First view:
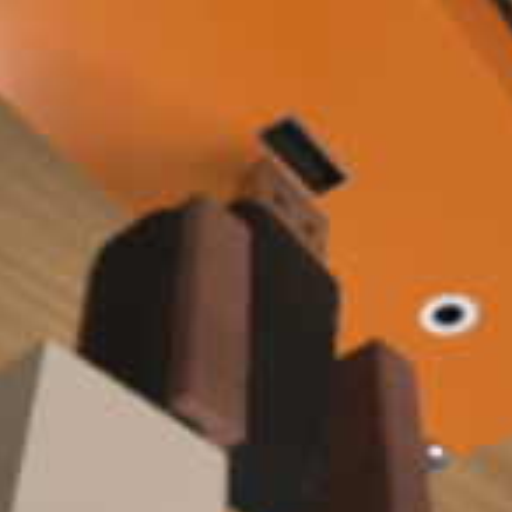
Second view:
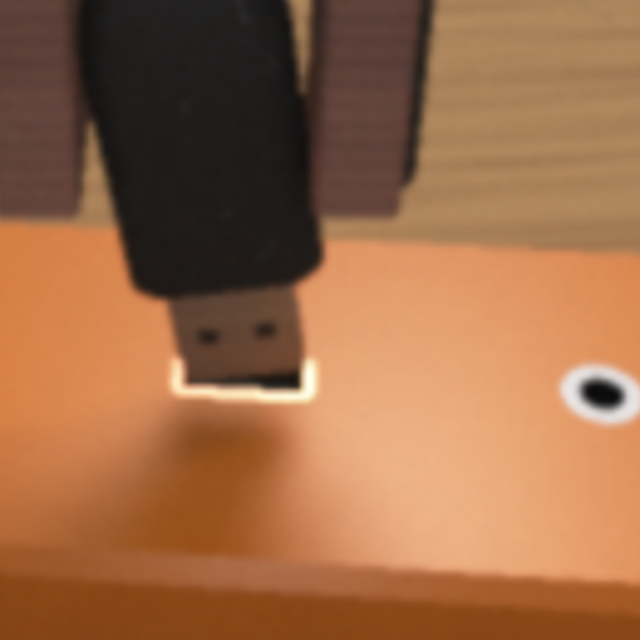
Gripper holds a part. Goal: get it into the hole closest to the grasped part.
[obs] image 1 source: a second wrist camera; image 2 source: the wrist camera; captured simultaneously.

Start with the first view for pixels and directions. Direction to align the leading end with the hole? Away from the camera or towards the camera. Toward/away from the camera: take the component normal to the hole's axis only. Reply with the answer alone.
towards
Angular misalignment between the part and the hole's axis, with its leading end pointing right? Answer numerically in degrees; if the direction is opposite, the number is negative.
5
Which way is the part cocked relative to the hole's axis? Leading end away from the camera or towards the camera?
away
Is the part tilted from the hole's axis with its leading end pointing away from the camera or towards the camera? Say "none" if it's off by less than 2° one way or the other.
away
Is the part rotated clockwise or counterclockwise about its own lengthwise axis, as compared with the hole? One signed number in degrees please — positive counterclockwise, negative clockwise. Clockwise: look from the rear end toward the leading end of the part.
4
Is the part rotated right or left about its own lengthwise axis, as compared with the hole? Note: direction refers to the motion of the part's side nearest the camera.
left
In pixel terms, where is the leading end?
[284, 196]
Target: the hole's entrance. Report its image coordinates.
[303, 157]
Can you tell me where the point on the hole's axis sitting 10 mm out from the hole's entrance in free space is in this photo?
[305, 213]
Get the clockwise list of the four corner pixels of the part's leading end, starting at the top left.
[237, 172], [266, 152], [329, 219], [301, 237]
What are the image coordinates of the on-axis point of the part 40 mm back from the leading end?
[245, 446]
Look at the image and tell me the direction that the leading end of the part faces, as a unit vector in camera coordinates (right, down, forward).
[0.10, -0.61, 0.79]
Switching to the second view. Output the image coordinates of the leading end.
[244, 361]
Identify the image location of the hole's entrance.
[243, 374]
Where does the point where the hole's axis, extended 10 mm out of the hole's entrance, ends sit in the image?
[245, 299]
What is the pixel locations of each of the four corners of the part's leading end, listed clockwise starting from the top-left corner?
[183, 352], [305, 338], [307, 370], [183, 384]
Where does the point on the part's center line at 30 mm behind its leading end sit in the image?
[197, 104]
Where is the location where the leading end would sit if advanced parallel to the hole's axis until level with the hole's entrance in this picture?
[243, 396]
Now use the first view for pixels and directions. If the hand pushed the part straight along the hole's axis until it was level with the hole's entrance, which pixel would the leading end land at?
[284, 170]
